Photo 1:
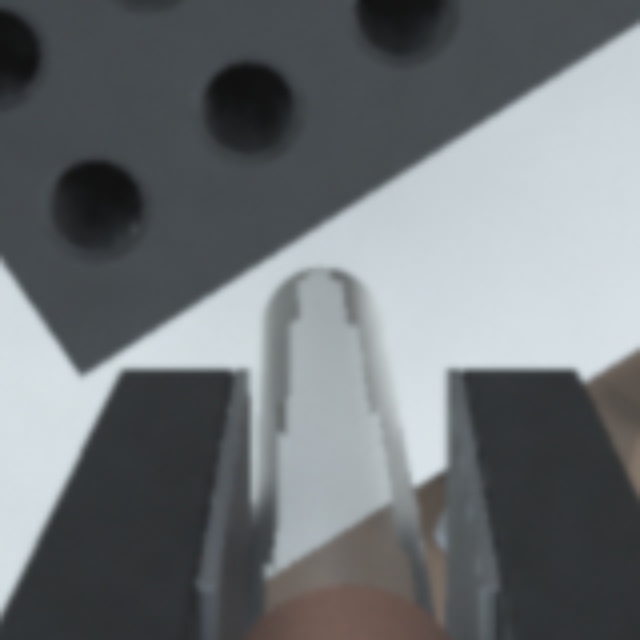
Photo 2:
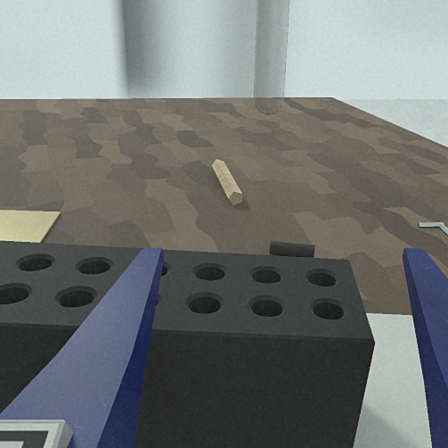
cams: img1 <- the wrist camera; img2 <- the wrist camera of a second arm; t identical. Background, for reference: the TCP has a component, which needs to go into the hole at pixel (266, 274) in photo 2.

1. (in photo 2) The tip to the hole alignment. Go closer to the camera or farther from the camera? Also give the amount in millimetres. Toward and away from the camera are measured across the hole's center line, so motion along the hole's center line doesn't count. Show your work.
Tip at (268, 114), hole at (266, 274)
Gap along the axis ≈ 55.2 mm
Pushed straight in, it lands at (258, 260)
Its miss has a component of 13.4 px farther from the camera
Scale that way ≈ 1.3 px/mm
Offset = 13.4 / 1.3 = 10.3 mm
Answer: closer, 10.3 mm
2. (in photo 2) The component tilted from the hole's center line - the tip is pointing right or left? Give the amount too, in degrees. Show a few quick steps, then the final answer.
Tip at (268, 114)
30 mm back along its center line: (272, 13)
If it were straight, that would be at (274, 13)
The difference has a component of 2.1 px left
At about 3.3 px/mm, that's 2.1 / 3.3 = 0.6 mm
Its tail end leans asin(0.6 / 30) = 1° that way, so its tip points right
Answer: right, 1 deg
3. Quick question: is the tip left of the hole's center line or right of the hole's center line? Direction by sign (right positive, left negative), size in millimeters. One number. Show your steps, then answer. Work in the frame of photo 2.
Tip at (268, 114), hole at (266, 274)
Gap along the axis ≈ 55.2 mm
Pushed straight in, it lands at (258, 260)
Its miss has a component of 9.5 px left
Scale that way ≈ 2.66 px/mm
Offset = 9.5 / 2.66 = 3.6 mm
Answer: -3.6
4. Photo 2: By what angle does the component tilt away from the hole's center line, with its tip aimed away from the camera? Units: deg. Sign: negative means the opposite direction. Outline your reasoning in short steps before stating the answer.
If it were straight, the component would be seen about 77° from end-on
It's seen about 78° from end-on
Its tail end leans 78 - 77 = 1° farther from the camera, so its tip points closer to the camera
Answer: -1
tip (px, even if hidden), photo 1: (321, 312)
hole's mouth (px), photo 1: (247, 109)
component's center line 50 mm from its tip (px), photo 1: (337, 553)
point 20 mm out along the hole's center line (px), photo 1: (240, 145)
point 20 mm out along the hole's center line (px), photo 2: (270, 224)
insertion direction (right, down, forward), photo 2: [-0.08, 0.87, 0.49]
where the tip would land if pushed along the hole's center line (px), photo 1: (322, 170)
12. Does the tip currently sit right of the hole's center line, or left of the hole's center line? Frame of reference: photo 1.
right
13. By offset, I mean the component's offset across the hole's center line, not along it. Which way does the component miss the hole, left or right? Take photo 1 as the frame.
right
